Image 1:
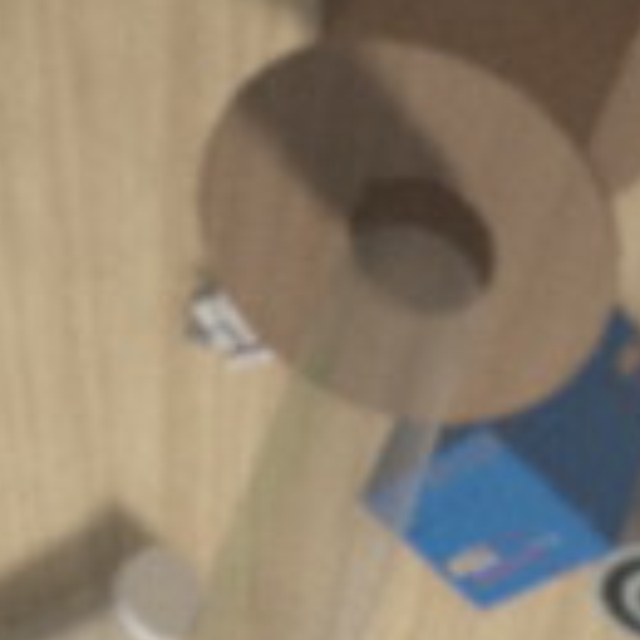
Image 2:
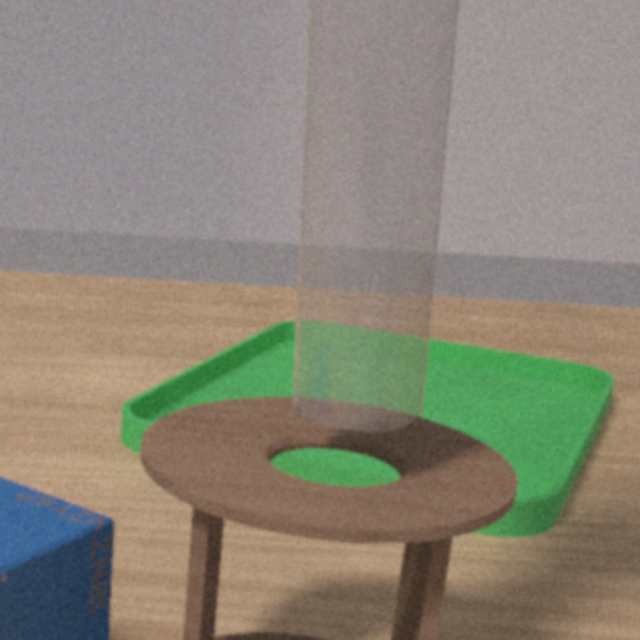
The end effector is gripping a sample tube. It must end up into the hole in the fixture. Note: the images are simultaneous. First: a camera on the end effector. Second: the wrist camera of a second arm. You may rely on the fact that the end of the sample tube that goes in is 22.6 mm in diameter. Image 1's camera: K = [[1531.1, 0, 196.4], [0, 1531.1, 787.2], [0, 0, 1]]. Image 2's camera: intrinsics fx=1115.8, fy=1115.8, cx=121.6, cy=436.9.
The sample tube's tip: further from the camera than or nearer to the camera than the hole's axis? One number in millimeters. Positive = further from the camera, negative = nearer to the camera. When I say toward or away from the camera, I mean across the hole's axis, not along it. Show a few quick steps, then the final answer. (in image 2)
Image 2: leading end at (356, 410), hole at (335, 459)
Image 1: leading end at (408, 281), hole at (416, 249)
Let g be the gap along the axis, d the offset away from image 2's camera, and s the offset to the right in image 2
s ≈ 2.6 mm
In image 2 it looks 9.1 mm out along the axis: 0.94 g + 0.34 d = 9.1
In image 1 it looks 1.2 mm across the axis (right is positive): -1.0 d - 0.1 s = 1.2
Solving: g = 10.2 mm, d = -1.5 mm
Answer: -1.5

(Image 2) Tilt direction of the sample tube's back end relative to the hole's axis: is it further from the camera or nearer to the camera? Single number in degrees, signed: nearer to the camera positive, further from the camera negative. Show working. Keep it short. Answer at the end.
If it were straight, the sample tube would be seen about 73° from end-on
It's seen about 68° from end-on
Its back end leans 73 - 68 = 5° nearer to the camera, so its leading end points further from the camera
Answer: 5

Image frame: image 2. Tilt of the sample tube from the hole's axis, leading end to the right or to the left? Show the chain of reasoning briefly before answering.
Leading end at (356, 410)
50 mm back along its center line: (375, 123)
If it were straight, that would be at (392, 121)
The difference has a component of 16.3 px to the left
At about 6.3 px/mm, that's 16.3 / 6.3 = 2.6 mm
Its back end leans asin(2.6 / 50) = 3° that way, so its leading end points to the right
Answer: right
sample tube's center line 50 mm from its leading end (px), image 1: (314, 537)
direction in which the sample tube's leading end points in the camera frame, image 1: [0.32, -0.84, 0.44]
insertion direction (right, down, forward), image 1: [0.39, -0.79, 0.48]
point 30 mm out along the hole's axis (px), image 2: (354, 299)
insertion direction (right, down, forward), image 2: [-0.05, 0.94, 0.34]
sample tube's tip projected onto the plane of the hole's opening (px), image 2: (350, 464)
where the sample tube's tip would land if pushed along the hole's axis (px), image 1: (429, 240)
